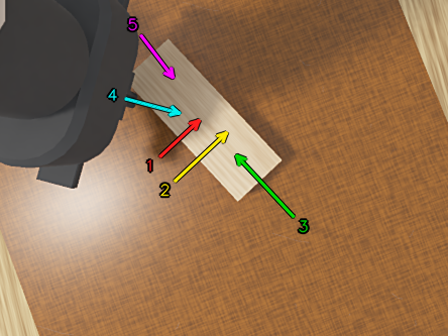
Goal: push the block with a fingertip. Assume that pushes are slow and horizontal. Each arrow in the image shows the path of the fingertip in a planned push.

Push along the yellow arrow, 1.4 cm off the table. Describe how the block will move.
It slides, and turns counterclockwise by about 30° (seen from above).
